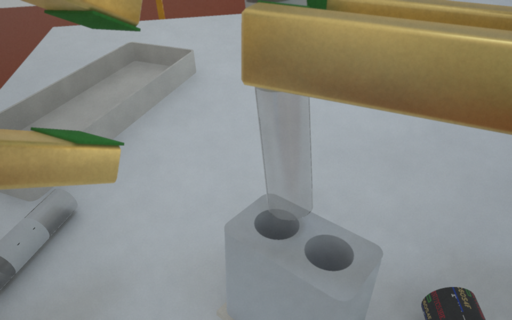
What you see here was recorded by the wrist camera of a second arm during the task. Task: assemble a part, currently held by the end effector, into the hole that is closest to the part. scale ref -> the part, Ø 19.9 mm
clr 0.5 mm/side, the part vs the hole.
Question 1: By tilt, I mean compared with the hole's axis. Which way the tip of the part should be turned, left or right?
It should be turned to the left.
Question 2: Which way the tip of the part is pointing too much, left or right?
It points too much to the right.
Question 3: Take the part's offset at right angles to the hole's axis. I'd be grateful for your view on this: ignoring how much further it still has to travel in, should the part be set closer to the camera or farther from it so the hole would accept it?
farther
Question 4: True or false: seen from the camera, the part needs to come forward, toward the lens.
False
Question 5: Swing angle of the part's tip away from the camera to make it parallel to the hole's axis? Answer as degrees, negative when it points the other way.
1
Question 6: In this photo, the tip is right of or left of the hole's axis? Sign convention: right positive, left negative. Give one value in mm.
6
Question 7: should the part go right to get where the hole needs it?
no
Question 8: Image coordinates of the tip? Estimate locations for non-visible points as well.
x=290, y=207
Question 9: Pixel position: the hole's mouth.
x=276, y=223
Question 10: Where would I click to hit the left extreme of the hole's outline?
x=254, y=221
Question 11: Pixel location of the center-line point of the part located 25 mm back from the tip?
x=287, y=158
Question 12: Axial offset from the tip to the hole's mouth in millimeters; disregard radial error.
12 mm
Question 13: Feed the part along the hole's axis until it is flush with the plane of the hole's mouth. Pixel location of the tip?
x=288, y=227
